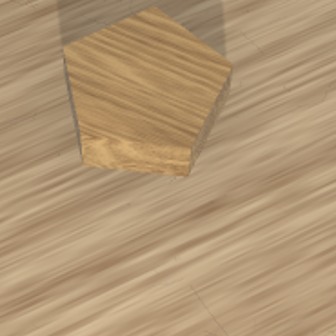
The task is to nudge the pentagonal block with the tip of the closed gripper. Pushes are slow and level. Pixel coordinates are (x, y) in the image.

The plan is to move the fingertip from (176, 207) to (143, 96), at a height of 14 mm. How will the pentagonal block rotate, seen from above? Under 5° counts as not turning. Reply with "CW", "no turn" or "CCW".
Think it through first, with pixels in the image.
In the image, it goes mostly up.
The center of mass is at (144, 94).
The push's line passes through the center of mass.
Pushing up, through the center of mass, slides it with almost no turn.
Answer: no turn
